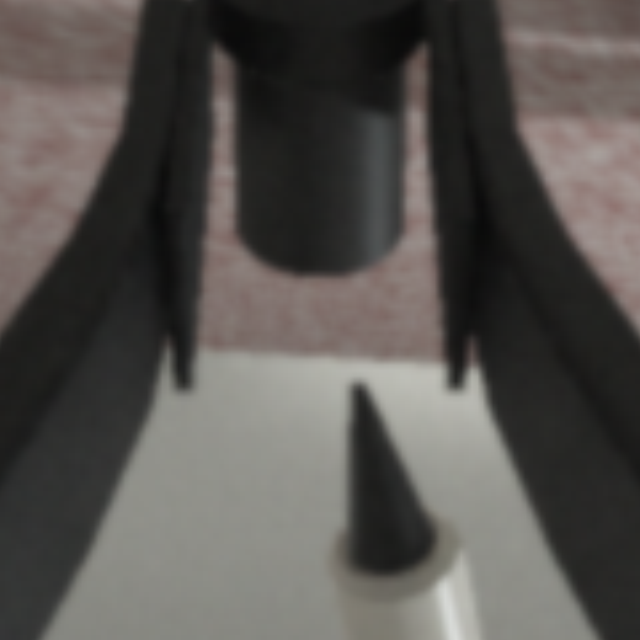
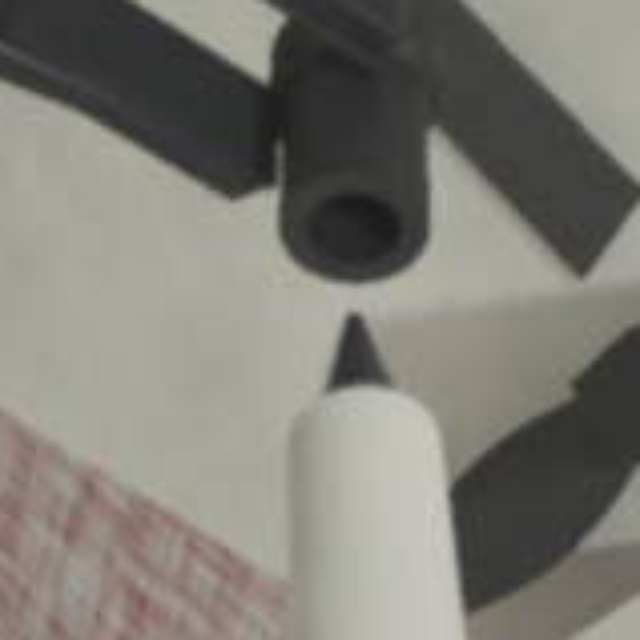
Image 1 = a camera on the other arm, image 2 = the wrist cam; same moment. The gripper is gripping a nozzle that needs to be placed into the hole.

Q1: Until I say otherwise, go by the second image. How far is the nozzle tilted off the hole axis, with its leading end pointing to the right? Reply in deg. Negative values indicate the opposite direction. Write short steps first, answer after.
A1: Leading end at (354, 319)
30 mm back along its center line: (372, 576)
If it were straight, that would be at (350, 636)
The difference has a component of 20.9 px to the right
At about 15.12 px/mm, that's 20.9 / 15.12 = 1.4 mm
Its back end leans asin(1.4 / 30) = 3° that way, so its leading end points to the left
Answer: -3

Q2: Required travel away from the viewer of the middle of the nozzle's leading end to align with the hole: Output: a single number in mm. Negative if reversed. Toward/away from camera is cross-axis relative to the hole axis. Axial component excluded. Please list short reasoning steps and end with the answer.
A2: The second image: leading end at (354, 319), hole at (354, 229)
The first image: leading end at (358, 386), hole at (320, 222)
Let g be the gap along the axis, d the offset away from the second image's camera, and s the offset to the right in the second image
s ≈ 0.1 mm
In the second image it looks 6.9 mm out along the axis: 0.67 g + 0.74 d = 6.9
In the first image it looks 12.5 mm out along the axis: 0.79 g - 0.37 d - 0.5 s = 12.5
Solving: g = 14.2 mm, d = -3.6 mm
Answer: 3.6

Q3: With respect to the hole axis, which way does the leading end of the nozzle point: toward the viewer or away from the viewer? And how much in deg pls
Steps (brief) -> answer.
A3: Leading end at (354, 319)
30 mm back along its center line: (372, 576)
If it were straight, that would be at (350, 636)
The difference has a component of 52.7 px toward the viewer
At about 9.23 px/mm, that's 52.7 / 9.23 = 5.7 mm
Its back end leans asin(5.7 / 30) = 11° that way, so its leading end points away from the viewer
Answer: 11 degrees away

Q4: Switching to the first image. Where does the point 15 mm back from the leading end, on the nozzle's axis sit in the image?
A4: (390, 535)

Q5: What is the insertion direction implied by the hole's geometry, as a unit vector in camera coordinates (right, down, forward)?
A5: [0.00, -0.89, -0.46]

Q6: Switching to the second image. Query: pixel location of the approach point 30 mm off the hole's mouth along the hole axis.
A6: (350, 506)

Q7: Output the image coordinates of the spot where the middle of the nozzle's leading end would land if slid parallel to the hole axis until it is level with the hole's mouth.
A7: (355, 196)

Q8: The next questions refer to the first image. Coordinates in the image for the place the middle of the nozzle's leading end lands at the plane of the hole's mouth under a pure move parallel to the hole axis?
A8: (359, 240)

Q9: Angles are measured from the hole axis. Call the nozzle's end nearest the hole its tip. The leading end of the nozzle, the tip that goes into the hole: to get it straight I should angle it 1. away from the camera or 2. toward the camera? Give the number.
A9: 2

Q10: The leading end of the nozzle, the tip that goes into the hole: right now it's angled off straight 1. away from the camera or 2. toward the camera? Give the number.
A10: 1
